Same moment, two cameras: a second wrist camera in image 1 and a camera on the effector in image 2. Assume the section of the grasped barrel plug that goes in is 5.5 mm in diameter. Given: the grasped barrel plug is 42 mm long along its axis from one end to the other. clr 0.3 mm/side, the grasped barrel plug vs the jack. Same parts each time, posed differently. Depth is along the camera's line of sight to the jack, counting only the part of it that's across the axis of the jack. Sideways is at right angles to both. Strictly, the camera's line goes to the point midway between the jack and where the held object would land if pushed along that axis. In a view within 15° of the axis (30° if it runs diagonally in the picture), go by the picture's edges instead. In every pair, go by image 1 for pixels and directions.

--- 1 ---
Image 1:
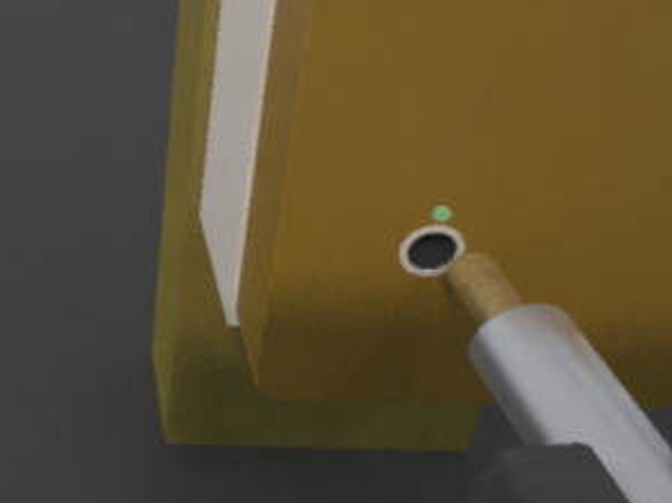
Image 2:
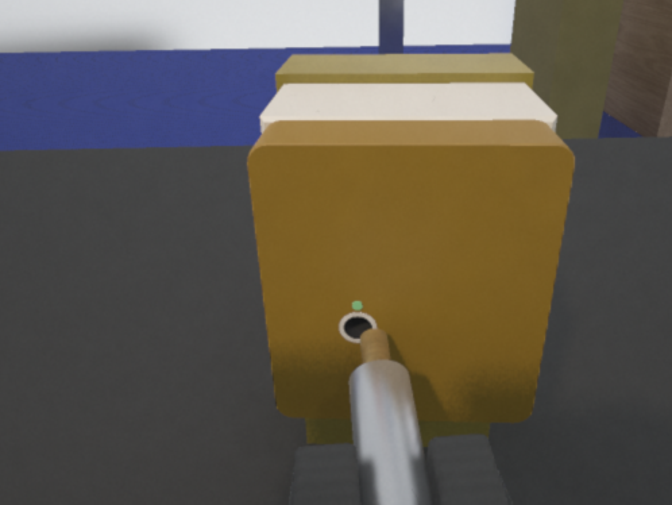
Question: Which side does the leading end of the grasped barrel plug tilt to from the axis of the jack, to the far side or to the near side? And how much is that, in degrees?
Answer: 10 degrees to the near side

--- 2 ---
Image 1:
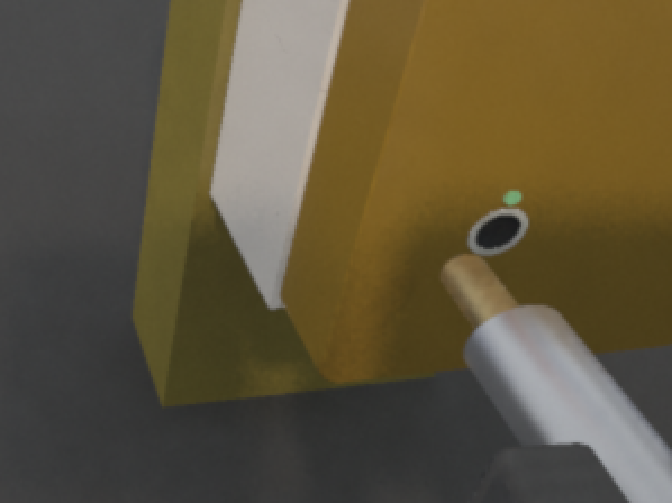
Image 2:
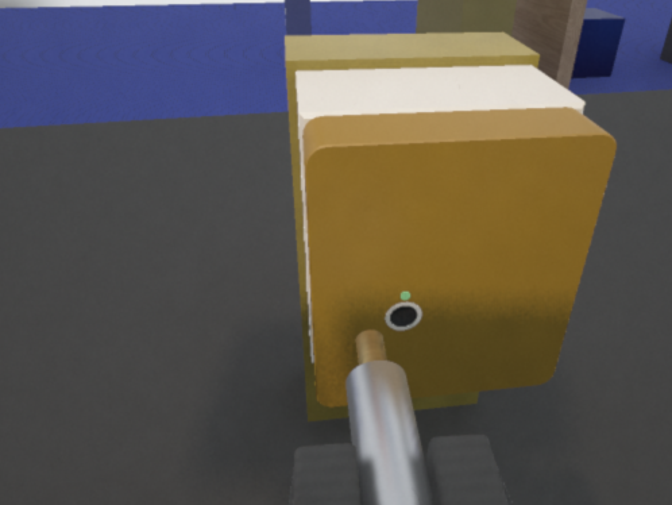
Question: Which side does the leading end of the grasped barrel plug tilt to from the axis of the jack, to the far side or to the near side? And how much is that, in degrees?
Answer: 1 degree to the near side
